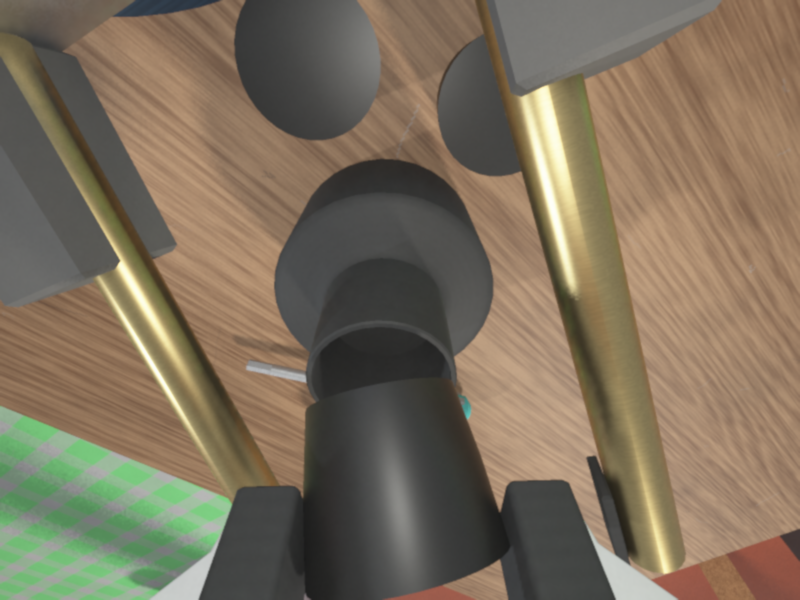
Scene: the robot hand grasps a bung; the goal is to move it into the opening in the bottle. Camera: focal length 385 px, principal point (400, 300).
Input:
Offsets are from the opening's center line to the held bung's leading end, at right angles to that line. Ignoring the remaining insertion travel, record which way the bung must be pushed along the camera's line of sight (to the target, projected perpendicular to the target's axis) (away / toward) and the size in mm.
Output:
Away, 8 mm
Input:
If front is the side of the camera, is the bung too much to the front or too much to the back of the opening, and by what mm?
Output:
Too much to the front, 8 mm.
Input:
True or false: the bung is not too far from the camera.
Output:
True
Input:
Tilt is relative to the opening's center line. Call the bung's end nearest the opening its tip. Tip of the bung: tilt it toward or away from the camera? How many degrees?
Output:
Away, 33°
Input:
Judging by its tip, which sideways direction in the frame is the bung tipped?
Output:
Left
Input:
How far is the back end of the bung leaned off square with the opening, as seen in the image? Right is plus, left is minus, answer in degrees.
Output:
12°
